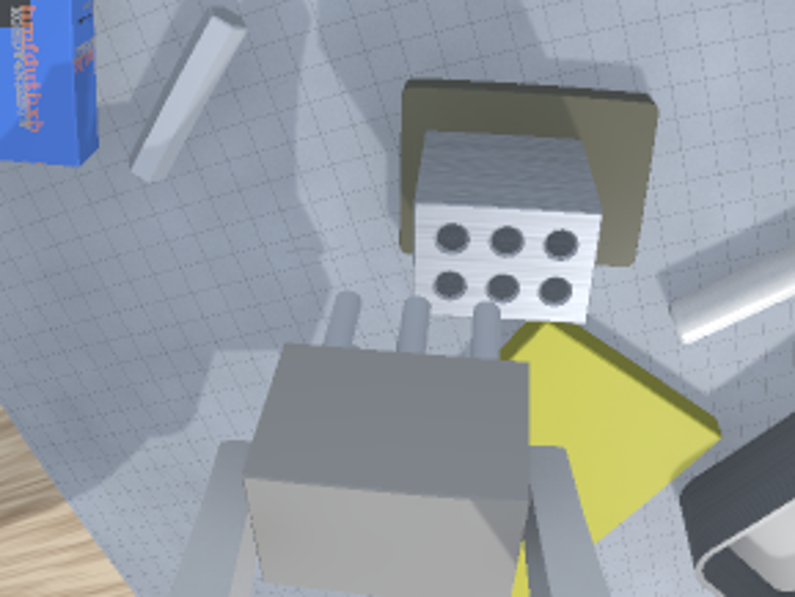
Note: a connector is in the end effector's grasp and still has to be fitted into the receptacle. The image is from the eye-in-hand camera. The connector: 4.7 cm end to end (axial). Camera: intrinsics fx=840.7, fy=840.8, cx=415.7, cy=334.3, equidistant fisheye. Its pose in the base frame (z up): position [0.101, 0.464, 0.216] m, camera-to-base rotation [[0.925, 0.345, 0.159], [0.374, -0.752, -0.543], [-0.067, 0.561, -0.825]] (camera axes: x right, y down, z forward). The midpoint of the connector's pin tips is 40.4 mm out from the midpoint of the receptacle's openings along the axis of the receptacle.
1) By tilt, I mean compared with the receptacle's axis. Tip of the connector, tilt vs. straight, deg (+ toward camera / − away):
5°
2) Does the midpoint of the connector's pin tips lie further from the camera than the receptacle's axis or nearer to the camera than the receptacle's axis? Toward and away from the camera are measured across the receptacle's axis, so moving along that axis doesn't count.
nearer
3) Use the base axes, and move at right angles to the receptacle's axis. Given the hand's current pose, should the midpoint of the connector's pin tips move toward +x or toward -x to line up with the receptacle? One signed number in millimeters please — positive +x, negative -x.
+18.8
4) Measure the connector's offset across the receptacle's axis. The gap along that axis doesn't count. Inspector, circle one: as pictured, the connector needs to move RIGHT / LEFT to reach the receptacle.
Right
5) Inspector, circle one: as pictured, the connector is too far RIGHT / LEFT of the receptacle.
Left
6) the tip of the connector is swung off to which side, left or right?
right
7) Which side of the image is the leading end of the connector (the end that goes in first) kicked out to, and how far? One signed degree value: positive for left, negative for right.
-2°
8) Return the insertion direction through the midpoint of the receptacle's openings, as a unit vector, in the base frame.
[0.00, 0.00, -1.00]
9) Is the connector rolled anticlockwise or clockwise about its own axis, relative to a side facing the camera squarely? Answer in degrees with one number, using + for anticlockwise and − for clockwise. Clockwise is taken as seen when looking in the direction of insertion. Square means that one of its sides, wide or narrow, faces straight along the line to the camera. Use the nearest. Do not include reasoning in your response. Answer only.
+5
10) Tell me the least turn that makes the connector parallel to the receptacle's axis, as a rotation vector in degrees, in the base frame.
[-5, 0, 0]
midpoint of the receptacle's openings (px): [504, 265]
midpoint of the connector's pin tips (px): [416, 333]
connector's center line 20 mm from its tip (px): [404, 412]
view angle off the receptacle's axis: 29°
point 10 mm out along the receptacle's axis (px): [505, 288]
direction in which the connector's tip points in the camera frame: [0.10, -0.63, 0.77]
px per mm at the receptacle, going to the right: 4.5
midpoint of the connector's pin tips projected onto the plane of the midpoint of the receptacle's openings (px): [429, 229]
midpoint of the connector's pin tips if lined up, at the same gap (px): [509, 374]
